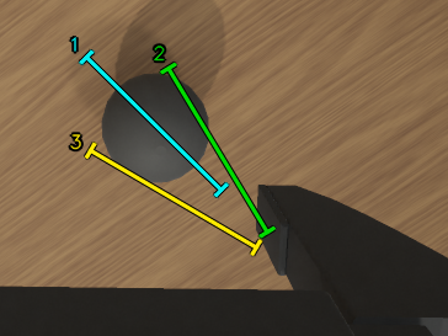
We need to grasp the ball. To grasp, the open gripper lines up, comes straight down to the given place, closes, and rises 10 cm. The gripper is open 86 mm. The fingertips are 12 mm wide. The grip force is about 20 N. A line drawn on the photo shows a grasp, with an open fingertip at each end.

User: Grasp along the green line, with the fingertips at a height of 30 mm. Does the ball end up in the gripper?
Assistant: No
